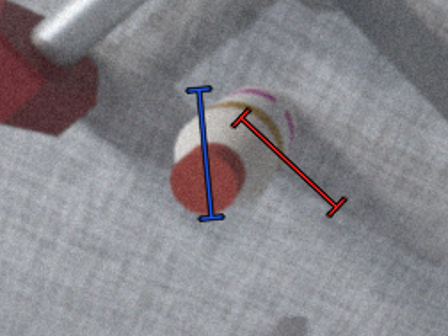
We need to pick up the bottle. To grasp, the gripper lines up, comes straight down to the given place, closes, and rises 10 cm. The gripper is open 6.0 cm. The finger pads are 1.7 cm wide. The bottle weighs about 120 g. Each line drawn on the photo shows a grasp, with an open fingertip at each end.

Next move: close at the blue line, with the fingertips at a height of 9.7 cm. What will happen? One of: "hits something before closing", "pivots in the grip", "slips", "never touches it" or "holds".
holds
